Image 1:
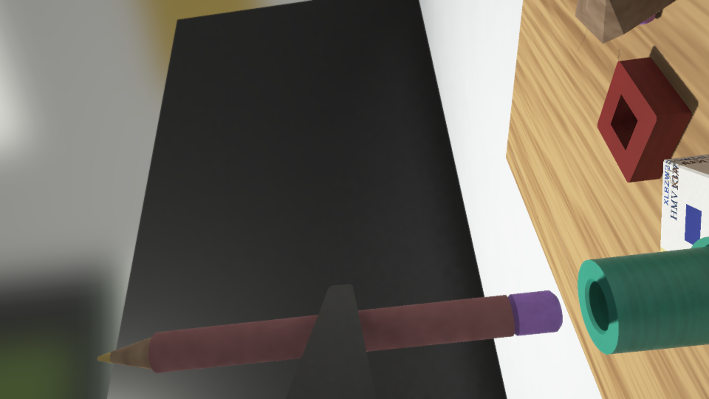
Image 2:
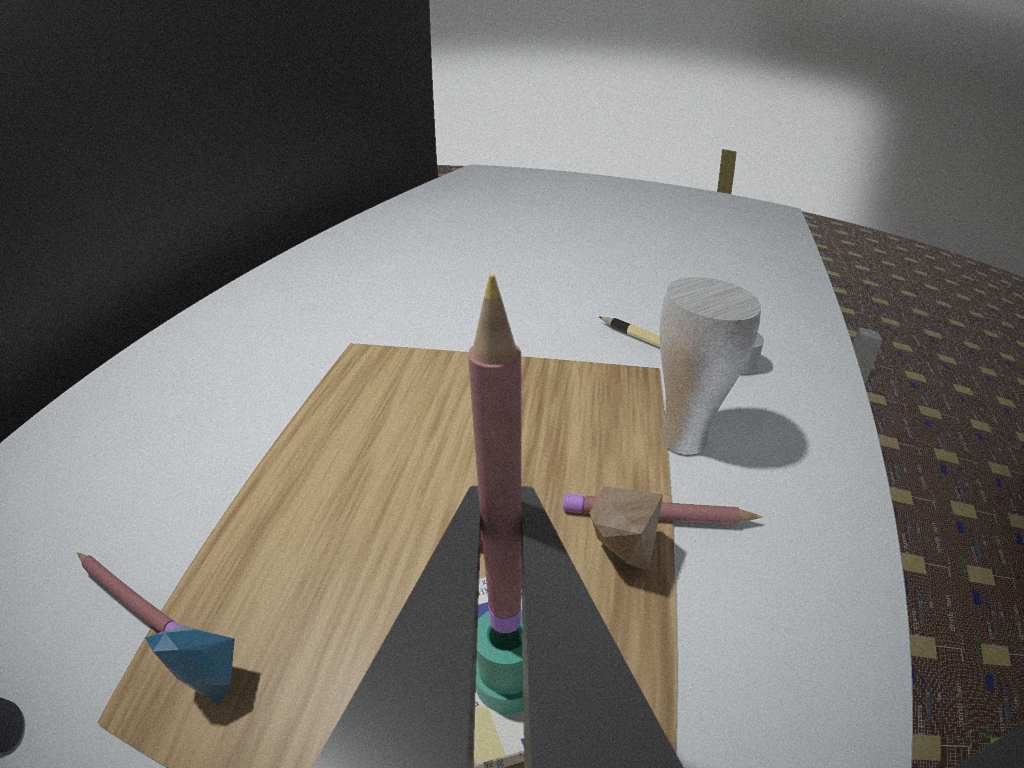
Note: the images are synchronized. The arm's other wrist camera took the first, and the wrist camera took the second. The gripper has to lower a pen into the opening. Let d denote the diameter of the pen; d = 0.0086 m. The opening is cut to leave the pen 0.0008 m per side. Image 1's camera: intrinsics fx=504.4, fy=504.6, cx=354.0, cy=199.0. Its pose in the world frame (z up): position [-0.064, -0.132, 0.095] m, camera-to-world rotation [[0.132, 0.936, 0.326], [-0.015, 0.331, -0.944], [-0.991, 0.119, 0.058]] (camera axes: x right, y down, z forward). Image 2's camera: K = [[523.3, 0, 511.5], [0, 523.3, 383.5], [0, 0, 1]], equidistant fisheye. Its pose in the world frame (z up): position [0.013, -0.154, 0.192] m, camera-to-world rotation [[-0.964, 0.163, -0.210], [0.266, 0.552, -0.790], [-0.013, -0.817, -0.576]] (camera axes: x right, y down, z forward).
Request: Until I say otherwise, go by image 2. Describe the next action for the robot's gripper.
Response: It's lined up and straight, so slide it straight in.
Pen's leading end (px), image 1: (556, 310)
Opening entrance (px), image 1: (596, 306)
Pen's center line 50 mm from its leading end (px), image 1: (320, 335)
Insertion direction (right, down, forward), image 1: [0.99, -0.12, -0.06]
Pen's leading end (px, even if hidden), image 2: (505, 621)
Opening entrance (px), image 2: (506, 634)
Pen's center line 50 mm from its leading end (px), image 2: (500, 503)
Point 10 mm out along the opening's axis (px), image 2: (505, 618)
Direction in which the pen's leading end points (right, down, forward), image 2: [0.01, 0.82, 0.58]
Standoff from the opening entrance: 8.0 mm
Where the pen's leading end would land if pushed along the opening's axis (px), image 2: (506, 634)
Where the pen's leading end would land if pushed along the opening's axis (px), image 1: (596, 306)
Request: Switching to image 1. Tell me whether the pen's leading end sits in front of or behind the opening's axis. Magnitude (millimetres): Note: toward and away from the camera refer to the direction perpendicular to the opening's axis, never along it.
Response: 0.0 mm
